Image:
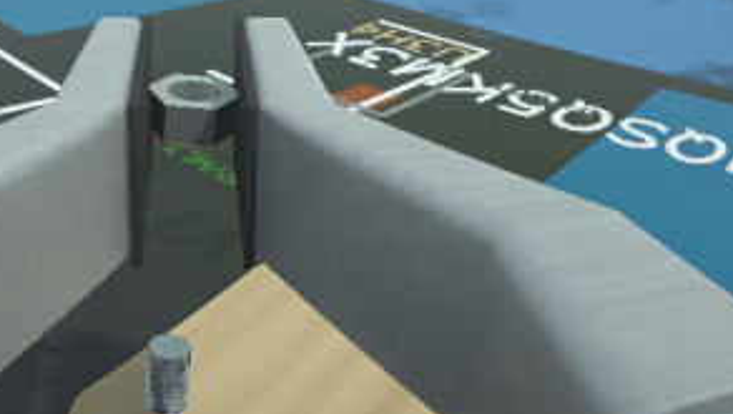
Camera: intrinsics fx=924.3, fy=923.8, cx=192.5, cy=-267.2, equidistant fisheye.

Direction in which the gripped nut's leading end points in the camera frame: [-0.06, 1.00, 0.02]
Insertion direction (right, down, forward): [-0.06, 1.00, 0.00]
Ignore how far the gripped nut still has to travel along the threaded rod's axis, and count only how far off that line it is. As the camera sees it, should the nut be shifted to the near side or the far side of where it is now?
the far side
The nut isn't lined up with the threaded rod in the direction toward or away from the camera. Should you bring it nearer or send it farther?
Farther
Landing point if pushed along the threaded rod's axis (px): [174, 356]
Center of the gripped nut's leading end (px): [191, 129]
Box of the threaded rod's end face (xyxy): [148, 333, 191, 358]
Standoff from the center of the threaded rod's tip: 35.0 mm
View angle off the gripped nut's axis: 64°
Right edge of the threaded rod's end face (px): [191, 347]
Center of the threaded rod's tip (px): [170, 345]
